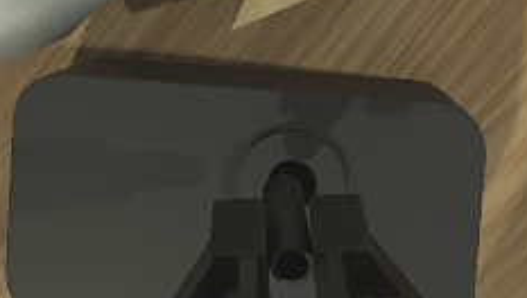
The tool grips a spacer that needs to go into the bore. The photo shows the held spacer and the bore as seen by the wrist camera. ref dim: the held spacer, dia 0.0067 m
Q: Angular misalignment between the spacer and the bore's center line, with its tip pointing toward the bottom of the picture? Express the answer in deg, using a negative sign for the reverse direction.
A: -13

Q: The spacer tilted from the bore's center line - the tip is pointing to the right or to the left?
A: Left

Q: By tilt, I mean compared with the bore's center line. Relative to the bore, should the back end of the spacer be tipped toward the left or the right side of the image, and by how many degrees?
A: Toward the left side, 5 degrees

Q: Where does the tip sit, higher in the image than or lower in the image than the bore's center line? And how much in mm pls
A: 1 mm higher

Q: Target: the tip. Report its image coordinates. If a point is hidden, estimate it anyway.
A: (282,192)

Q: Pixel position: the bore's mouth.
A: (291,184)

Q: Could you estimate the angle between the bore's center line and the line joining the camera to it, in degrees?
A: 12

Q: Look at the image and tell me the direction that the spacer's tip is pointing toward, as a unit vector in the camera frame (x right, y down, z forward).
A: [0.04, -0.30, 0.95]

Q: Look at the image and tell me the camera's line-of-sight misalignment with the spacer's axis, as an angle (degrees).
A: 26

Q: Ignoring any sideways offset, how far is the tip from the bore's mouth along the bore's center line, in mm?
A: Unclear from nearly end-on: probably 1 to 21 mm. A look from the side would help.

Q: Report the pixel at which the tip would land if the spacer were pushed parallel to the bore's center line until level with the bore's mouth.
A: (283,181)
